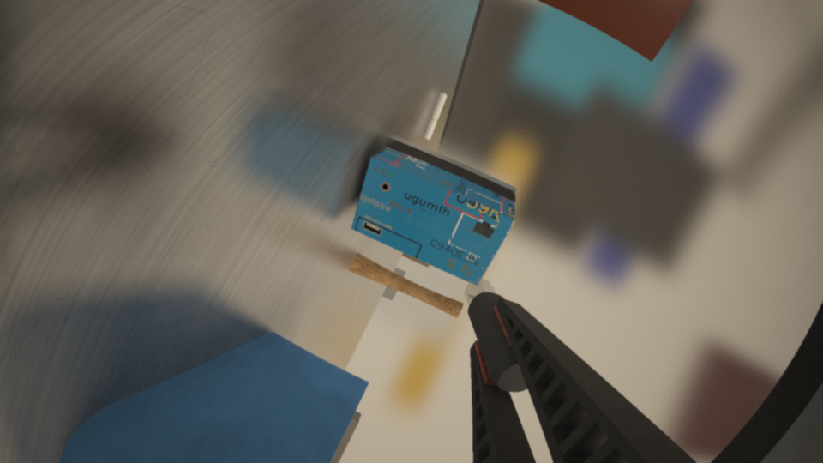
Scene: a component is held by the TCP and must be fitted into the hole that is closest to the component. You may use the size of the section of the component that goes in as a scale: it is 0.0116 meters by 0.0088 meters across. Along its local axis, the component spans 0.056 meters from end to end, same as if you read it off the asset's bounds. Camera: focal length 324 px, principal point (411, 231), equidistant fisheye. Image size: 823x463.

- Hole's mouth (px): (483, 230)
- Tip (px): (478, 289)
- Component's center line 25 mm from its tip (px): (493, 321)
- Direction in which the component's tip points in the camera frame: [-0.05, -0.32, 0.95]
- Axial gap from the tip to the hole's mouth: 64.9 mm
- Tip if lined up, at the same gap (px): (470, 294)
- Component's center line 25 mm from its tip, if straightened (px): (470, 328)
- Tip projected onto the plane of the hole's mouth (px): (488, 225)
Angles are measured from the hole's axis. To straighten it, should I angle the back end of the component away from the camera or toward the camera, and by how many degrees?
Away from the camera, 10.0 degrees
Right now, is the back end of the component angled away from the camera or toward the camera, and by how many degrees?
Toward the camera, 10.0 degrees
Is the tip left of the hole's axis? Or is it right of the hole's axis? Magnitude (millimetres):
2.8 mm right
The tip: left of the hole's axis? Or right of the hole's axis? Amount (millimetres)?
2.8 mm right
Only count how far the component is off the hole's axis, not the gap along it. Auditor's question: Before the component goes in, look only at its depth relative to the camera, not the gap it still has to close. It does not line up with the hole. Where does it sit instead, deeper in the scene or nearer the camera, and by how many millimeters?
Nearer the camera, 3.5 mm
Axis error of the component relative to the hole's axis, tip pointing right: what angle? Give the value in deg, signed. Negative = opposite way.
-18.0
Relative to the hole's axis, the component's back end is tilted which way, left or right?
Right
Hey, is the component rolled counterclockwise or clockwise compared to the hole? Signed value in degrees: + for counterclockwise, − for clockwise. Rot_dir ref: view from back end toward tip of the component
+0.1
